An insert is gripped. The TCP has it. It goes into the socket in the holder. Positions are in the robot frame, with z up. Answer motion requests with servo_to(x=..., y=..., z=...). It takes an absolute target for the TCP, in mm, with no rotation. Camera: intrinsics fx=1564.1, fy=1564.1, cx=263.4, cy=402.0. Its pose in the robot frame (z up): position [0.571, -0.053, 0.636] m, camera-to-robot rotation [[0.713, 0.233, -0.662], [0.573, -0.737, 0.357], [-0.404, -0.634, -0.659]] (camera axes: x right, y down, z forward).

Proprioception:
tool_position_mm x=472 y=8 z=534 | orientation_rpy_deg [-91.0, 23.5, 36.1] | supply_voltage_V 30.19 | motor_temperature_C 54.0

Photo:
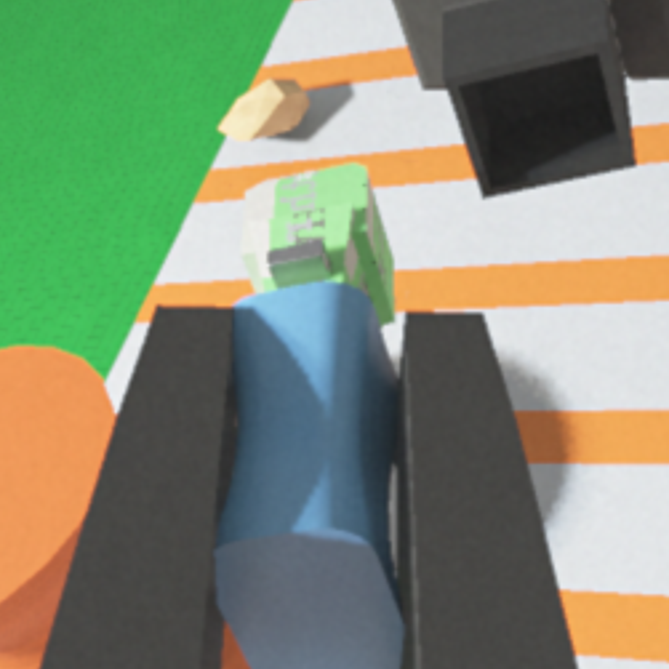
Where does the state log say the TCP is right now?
x=472 y=8 z=534
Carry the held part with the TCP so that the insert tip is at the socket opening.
servo_to(x=493, y=23, z=536)
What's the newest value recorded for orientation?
[-91.0, 23.5, 36.1]
